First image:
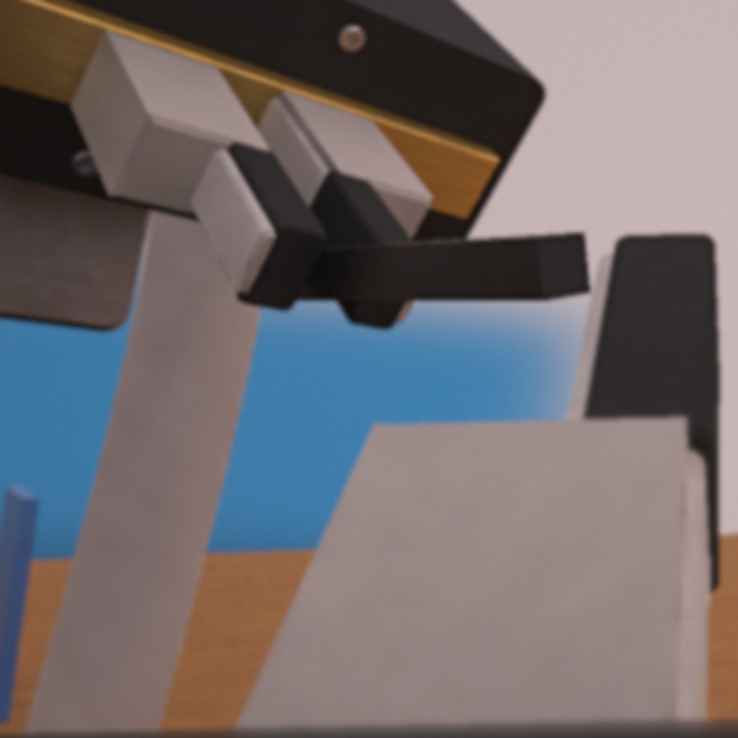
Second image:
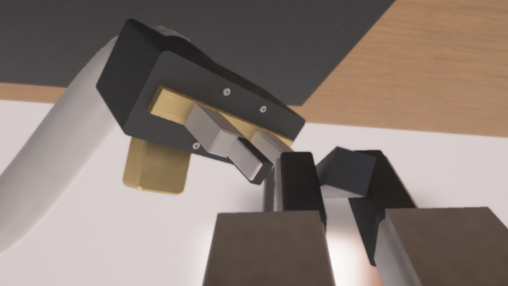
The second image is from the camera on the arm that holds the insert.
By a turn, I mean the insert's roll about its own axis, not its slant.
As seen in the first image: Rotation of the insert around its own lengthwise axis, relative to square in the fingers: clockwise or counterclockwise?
counterclockwise
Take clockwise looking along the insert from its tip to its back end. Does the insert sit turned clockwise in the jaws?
no
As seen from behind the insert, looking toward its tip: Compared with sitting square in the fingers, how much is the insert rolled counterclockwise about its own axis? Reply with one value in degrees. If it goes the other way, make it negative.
-18.4
